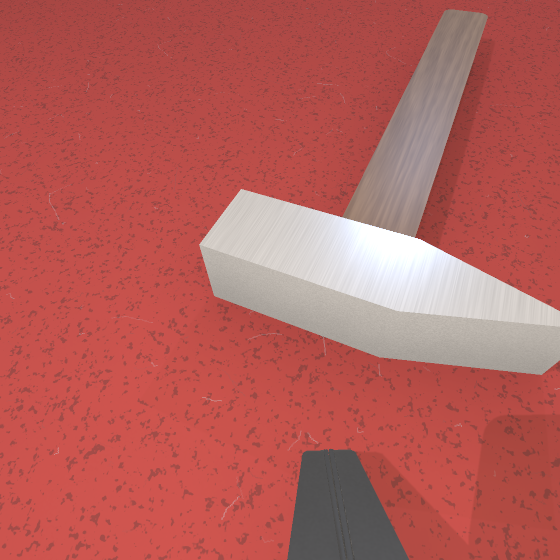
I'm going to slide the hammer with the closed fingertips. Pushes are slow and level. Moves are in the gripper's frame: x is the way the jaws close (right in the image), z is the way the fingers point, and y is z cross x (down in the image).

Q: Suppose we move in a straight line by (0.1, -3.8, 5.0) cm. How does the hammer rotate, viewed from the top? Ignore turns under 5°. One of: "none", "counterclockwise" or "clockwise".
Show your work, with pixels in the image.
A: The push goes from (328, 455) to (315, 271).
In the image, it goes mostly up.
The center of mass is at (357, 256).
The push's line passes left of the center of mass.
Pushing up, left of the center of mass, turns it clockwise.
Answer: clockwise
